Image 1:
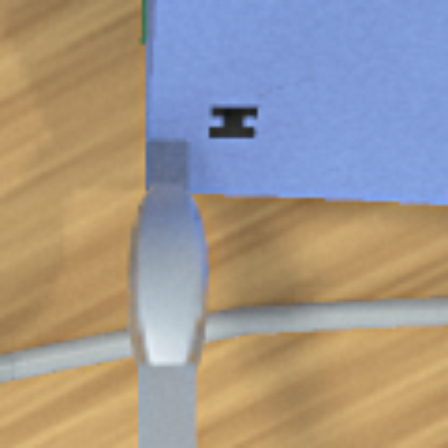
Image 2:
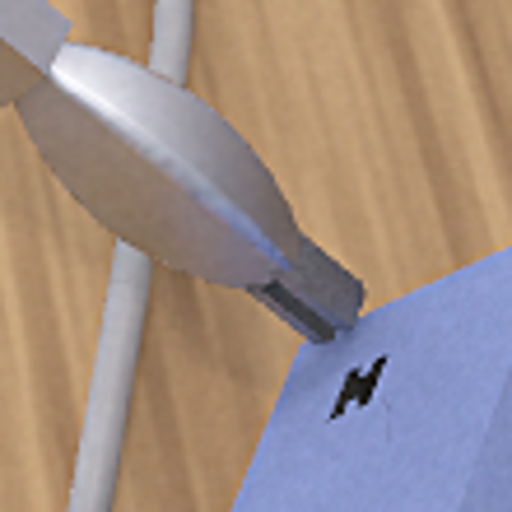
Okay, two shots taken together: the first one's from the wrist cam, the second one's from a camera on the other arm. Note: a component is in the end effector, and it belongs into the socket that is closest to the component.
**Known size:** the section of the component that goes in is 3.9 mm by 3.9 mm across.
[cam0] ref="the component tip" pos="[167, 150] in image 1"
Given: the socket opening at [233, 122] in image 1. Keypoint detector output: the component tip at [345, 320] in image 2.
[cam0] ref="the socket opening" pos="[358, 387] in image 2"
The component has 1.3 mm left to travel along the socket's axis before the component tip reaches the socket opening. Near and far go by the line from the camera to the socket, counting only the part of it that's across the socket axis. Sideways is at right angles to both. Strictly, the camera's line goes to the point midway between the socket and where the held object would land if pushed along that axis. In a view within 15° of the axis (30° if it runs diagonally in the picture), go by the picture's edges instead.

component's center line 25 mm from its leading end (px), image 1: [167, 370]
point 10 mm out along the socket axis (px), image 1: [237, 200]
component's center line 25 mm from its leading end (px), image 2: [51, 81]
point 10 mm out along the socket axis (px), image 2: [247, 295]
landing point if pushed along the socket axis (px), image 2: [360, 332]
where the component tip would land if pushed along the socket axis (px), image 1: [167, 140]
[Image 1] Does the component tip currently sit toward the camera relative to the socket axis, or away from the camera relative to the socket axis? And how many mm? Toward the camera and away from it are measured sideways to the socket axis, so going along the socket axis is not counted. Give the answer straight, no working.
away, 2.2 mm
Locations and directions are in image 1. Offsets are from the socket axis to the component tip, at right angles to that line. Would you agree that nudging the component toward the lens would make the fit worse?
No
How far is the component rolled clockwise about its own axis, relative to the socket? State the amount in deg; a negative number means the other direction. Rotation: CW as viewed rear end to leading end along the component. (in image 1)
-2.4
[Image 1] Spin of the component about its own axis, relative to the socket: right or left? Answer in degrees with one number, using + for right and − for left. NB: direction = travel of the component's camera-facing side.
-2.4
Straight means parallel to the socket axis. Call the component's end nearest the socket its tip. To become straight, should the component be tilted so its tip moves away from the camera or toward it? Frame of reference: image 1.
It should be tilted so its tip moves away from the camera.
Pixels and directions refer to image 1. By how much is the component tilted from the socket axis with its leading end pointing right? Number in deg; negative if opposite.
0.6
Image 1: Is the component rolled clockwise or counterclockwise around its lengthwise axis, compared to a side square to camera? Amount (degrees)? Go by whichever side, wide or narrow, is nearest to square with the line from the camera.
Can't tell exactly from this view: somewhere between 21.0° clockwise and 11.0° counterclockwise. A closer look or another angle would help.
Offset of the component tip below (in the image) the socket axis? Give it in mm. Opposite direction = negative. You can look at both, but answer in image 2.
-3.0
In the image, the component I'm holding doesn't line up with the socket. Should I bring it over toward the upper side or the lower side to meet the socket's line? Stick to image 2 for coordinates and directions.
lower
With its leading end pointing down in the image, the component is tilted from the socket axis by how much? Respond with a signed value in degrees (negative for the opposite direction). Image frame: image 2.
-1.0
